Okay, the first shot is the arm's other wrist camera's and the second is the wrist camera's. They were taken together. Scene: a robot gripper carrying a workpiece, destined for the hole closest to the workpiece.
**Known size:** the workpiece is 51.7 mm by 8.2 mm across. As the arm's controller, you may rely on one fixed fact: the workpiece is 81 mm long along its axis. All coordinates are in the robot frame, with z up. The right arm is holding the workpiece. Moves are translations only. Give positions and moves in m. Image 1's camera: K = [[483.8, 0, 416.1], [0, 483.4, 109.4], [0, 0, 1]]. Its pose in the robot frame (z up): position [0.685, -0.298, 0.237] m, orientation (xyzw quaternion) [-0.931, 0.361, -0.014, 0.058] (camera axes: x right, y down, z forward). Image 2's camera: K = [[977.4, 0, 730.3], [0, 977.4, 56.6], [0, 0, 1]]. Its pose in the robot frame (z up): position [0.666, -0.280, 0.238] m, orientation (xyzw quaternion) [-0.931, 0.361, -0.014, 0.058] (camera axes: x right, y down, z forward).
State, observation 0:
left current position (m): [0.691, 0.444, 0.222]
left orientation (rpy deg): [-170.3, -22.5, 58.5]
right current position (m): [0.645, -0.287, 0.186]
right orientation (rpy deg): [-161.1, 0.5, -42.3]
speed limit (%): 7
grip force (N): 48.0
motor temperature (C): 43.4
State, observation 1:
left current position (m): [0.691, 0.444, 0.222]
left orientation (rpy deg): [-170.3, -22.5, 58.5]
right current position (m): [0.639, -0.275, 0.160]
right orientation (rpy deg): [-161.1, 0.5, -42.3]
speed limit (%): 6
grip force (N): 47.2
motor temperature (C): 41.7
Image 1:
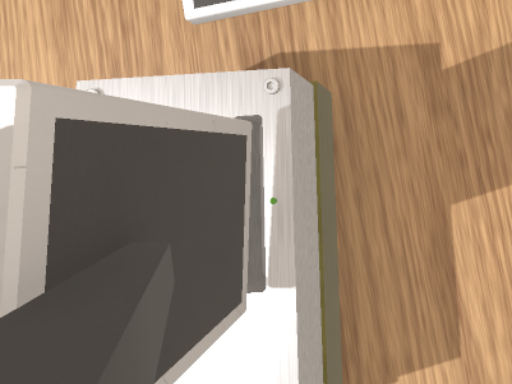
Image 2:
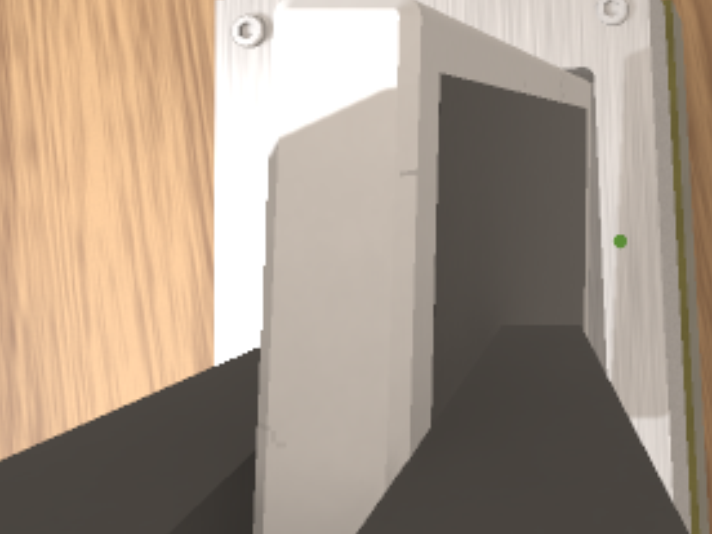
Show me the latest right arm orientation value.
[-161.1, 0.5, -42.3]

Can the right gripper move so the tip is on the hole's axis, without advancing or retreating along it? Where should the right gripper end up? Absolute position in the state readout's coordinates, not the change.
[0.640, -0.273, 0.160]

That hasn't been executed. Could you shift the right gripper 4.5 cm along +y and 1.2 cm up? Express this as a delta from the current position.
[0.000, 0.045, 0.012]
